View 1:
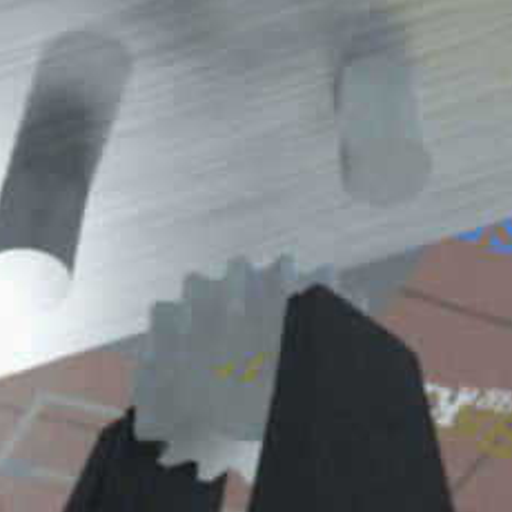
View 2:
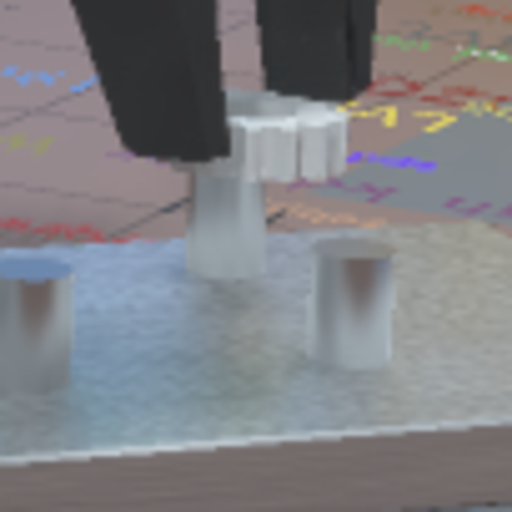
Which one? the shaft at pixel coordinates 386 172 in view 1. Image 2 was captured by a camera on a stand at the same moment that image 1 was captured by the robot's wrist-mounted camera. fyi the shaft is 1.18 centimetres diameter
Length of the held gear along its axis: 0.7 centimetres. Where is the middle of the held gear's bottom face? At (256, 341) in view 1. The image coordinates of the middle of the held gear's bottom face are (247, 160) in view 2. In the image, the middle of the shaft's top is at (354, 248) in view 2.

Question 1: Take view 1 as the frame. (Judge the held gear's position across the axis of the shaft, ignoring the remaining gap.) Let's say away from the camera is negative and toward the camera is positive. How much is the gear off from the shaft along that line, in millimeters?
-8.9 mm
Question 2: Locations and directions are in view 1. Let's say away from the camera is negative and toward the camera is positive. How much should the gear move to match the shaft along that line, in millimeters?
+8.9 mm
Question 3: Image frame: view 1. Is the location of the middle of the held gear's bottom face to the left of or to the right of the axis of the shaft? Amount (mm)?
left, 17.1 mm
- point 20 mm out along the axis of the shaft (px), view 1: (407, 307)
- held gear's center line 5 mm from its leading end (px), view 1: (258, 380)
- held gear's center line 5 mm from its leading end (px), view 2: (249, 124)
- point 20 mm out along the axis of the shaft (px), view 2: (361, 109)
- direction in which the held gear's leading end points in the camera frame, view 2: [-0.08, 0.98, 0.20]
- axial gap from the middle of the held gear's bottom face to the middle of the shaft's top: 14.7 mm
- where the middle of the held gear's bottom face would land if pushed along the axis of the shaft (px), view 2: (242, 264)
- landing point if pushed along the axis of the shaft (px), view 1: (256, 240)
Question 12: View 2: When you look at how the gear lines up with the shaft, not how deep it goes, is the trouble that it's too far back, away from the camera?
No
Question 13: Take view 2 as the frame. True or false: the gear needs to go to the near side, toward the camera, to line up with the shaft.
False
